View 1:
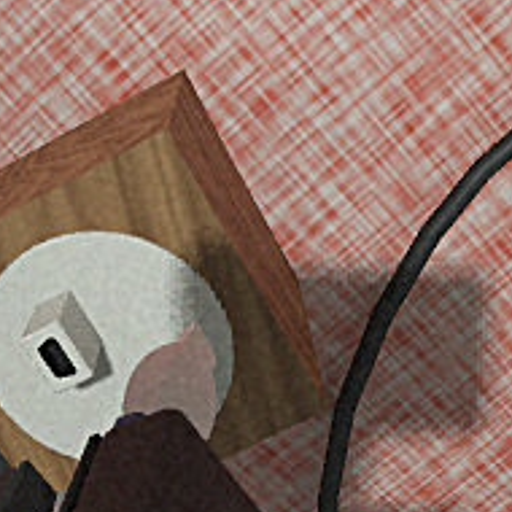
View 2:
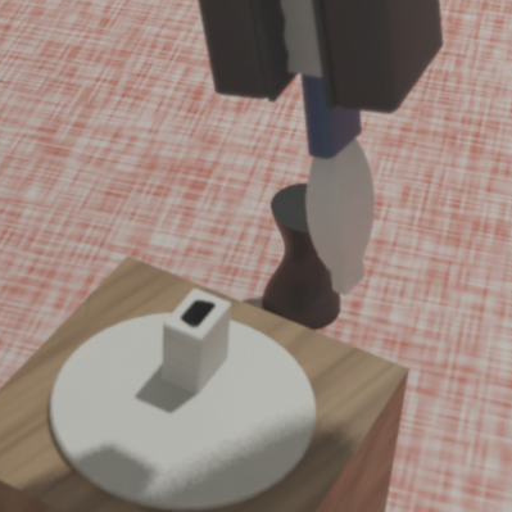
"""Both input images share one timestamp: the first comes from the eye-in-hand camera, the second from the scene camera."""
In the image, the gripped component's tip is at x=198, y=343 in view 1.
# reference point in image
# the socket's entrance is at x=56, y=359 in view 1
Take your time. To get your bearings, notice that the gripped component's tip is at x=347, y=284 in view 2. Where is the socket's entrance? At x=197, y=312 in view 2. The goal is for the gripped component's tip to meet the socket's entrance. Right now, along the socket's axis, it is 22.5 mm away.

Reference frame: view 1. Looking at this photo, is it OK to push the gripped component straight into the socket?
Not yet. Swing the gripped component's tail end 11 degrees to the right and 6 degrees nearer to the camera, pivoting on its tip. Twist it 4 degrees anticlockwise, as seen from its tail end. Shift the gripped component 2.4 cm to the left and 2.1 cm further from the camera. Then slide it straight in.
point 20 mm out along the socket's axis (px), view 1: x=38, y=413
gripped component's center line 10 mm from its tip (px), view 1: x=184, y=375
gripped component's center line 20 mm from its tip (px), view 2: x=339, y=190
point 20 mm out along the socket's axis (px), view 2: x=200, y=236
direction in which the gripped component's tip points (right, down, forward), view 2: [0.14, 0.86, 0.48]
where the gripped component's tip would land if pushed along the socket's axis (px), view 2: x=337, y=371
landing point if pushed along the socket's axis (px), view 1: x=200, y=289

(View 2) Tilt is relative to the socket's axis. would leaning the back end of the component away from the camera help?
no

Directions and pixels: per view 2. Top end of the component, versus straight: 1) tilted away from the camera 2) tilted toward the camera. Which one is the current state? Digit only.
1

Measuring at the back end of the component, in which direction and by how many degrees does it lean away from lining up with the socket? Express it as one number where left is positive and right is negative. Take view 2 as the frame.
+10°

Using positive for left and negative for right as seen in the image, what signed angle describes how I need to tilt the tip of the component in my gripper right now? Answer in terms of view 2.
10°
